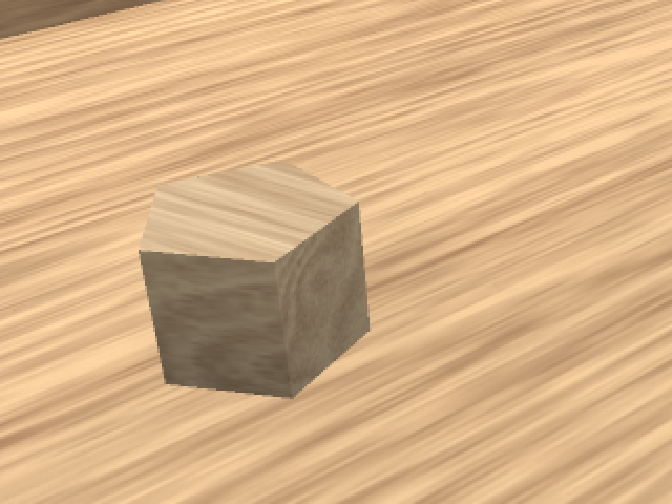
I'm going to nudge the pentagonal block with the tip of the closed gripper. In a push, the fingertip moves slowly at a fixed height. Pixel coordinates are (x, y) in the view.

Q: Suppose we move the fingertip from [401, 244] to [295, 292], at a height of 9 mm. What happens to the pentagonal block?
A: It slides along with almost no turn.
